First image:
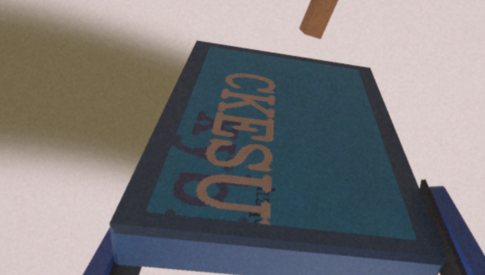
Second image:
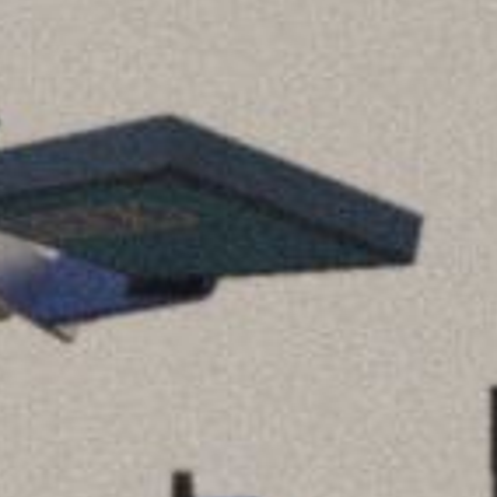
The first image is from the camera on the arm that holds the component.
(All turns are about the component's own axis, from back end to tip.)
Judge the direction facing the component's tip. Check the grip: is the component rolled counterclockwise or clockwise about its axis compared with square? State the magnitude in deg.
counterclockwise, 12°
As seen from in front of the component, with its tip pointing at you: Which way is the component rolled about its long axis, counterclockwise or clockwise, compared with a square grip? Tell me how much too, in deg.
counterclockwise, 12°
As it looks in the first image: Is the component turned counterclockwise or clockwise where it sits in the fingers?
clockwise
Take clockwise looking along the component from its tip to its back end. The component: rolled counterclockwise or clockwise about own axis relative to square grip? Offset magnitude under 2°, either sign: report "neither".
counterclockwise
